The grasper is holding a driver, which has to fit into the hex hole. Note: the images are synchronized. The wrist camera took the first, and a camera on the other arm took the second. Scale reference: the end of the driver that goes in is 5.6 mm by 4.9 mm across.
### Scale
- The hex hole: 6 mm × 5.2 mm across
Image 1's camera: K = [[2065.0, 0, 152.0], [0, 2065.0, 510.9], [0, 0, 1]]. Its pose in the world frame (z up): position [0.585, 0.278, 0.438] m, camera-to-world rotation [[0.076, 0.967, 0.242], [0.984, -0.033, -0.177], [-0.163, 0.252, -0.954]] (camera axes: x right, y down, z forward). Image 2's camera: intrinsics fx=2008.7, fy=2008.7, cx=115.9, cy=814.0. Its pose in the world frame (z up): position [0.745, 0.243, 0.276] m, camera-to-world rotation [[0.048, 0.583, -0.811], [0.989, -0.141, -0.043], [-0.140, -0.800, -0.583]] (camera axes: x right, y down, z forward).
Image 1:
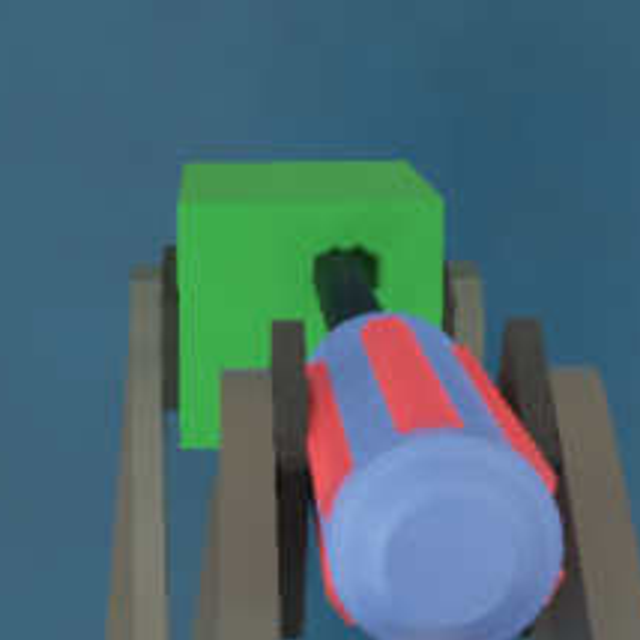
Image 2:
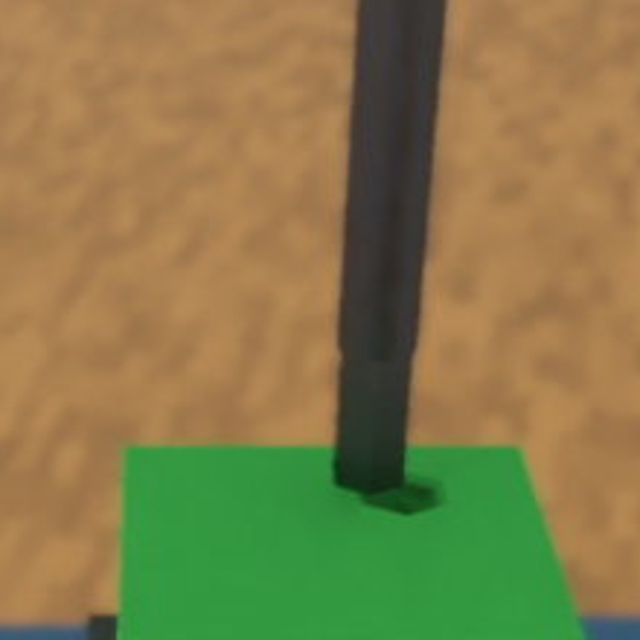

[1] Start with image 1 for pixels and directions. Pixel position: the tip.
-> [335, 270]

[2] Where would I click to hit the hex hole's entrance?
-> [356, 273]

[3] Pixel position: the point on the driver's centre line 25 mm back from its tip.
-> [348, 304]

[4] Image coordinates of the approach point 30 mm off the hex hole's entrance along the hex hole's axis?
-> [376, 316]

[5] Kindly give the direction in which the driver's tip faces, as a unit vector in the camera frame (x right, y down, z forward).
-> [0.03, -0.25, 0.97]

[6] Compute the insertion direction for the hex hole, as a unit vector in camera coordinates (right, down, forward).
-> [0.03, -0.25, 0.97]

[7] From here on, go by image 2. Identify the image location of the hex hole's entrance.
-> [401, 492]

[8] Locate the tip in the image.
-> [367, 479]

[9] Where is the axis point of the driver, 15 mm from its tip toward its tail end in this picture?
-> [382, 274]

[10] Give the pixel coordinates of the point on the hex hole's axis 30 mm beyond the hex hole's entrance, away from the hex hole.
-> [438, 55]

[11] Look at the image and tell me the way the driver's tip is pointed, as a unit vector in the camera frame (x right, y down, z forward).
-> [0.01, 0.81, 0.59]

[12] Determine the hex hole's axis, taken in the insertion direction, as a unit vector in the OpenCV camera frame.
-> [0.01, 0.81, 0.59]

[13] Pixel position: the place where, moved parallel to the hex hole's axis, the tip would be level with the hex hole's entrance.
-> [366, 489]

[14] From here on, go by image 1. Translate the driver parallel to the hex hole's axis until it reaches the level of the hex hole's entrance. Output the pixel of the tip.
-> [334, 269]

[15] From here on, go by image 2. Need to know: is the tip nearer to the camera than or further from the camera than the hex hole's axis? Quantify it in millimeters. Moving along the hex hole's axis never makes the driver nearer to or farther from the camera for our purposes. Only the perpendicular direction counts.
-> 0 mm
